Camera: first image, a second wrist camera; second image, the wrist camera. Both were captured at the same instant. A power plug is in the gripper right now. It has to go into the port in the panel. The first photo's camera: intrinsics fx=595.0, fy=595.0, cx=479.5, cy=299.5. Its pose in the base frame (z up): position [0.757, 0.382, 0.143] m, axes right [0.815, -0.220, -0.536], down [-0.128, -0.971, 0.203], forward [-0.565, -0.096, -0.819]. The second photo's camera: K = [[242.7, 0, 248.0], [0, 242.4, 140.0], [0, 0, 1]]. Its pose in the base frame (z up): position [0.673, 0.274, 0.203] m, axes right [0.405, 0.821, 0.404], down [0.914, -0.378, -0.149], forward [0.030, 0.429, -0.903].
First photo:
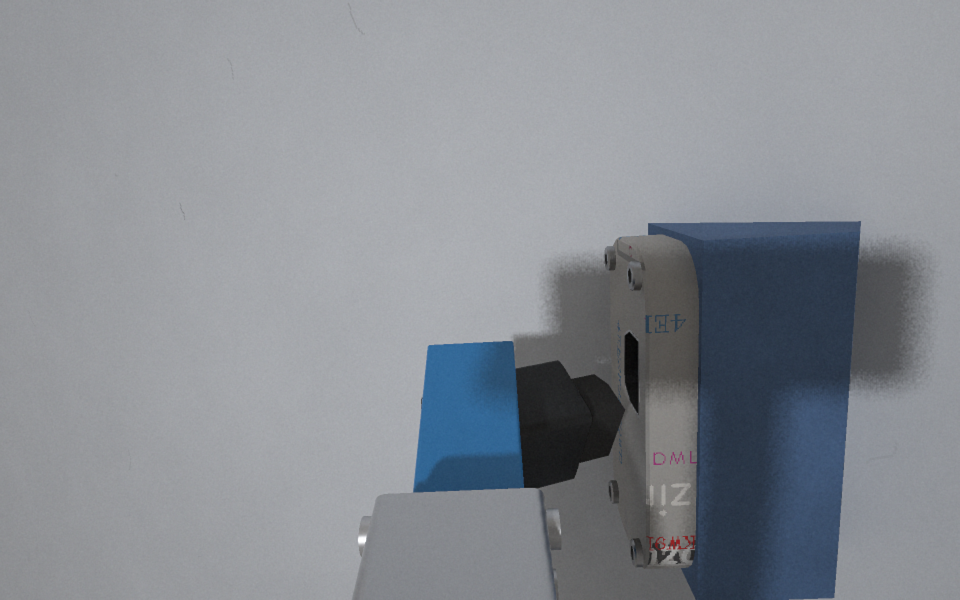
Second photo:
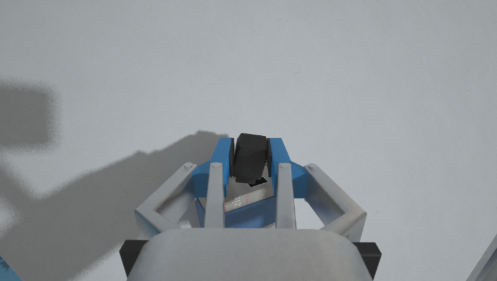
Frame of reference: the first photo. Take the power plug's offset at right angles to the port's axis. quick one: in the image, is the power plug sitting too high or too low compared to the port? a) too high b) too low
b

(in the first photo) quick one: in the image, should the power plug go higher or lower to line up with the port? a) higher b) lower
a

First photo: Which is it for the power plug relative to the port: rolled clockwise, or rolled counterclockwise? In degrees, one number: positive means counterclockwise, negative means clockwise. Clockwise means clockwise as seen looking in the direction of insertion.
-28.6

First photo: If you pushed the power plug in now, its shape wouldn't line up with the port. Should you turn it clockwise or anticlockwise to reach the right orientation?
Turn it anticlockwise.
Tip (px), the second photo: [245, 176]
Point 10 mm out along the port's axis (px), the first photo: [583, 371]
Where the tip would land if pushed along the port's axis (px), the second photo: [245, 183]
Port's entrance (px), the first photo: [631, 368]
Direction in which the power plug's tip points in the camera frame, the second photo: [-0.15, 0.71, 0.68]
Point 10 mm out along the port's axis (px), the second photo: [255, 169]
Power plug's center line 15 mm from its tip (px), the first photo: [539, 425]
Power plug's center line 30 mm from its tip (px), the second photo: [251, 150]

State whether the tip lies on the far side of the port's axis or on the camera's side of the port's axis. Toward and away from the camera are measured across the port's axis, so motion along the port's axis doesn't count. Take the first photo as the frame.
Far side
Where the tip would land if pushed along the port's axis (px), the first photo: [631, 409]
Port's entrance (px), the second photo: [255, 180]
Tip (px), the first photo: [603, 411]

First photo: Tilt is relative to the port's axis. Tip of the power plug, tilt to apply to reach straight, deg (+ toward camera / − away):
18.8°

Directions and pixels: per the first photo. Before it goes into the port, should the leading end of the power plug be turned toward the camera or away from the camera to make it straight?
toward

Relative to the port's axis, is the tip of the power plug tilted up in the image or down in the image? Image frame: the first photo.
Up
